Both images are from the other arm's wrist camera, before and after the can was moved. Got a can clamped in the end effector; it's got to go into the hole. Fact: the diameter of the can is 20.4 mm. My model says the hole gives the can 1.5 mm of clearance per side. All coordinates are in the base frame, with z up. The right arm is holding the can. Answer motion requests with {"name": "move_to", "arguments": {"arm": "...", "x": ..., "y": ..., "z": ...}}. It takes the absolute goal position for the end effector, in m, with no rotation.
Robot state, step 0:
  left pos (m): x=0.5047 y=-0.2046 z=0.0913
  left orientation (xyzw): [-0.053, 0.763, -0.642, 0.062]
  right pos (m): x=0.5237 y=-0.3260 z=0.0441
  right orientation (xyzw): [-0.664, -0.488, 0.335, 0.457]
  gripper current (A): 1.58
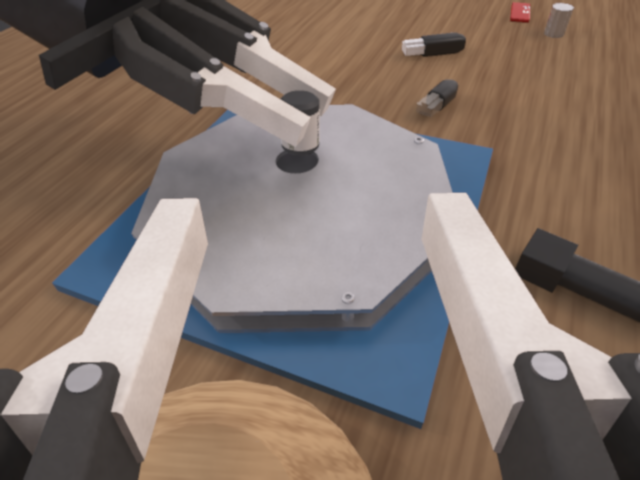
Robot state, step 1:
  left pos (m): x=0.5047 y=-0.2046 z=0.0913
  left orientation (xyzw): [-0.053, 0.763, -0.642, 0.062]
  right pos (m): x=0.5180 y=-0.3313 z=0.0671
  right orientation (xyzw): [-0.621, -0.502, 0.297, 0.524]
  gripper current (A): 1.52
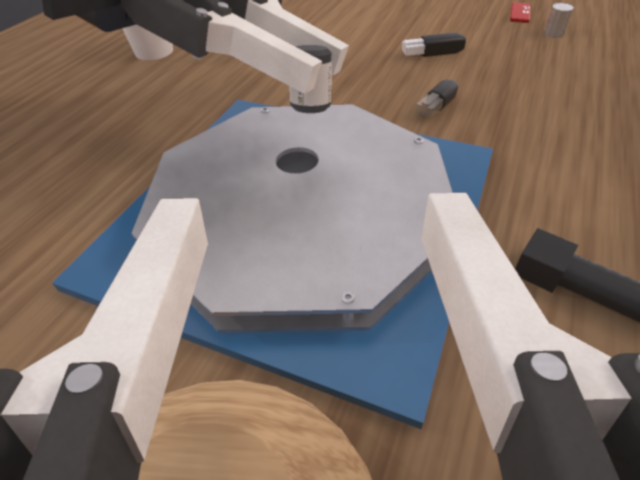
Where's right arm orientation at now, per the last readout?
[-0.621, -0.502, 0.297, 0.524]
